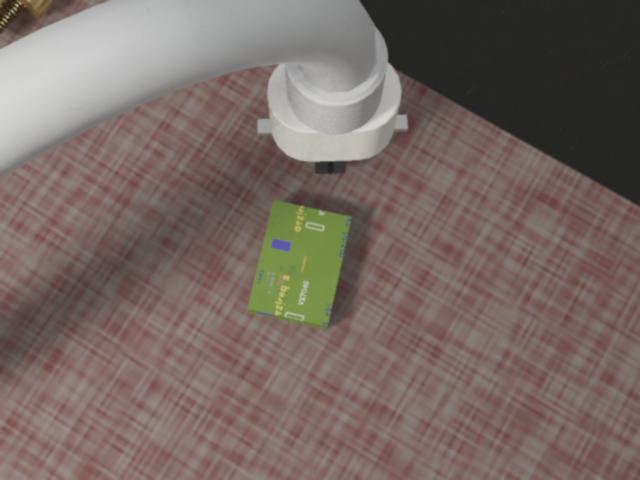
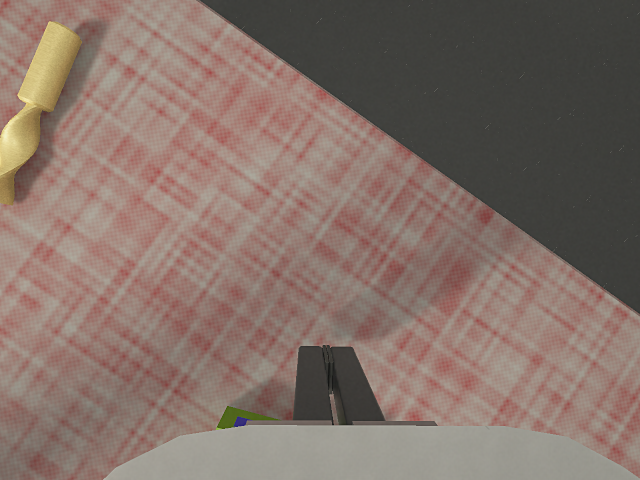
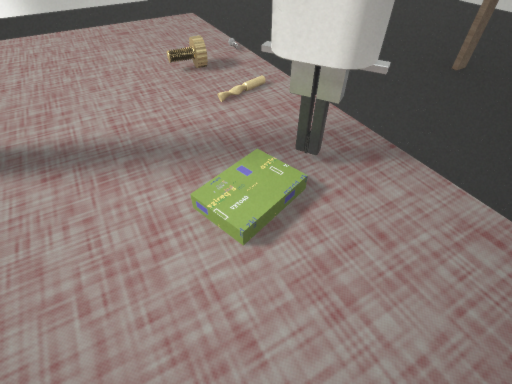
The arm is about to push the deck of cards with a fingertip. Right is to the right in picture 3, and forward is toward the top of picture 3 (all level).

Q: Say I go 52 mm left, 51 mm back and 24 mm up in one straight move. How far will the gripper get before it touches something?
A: All the way
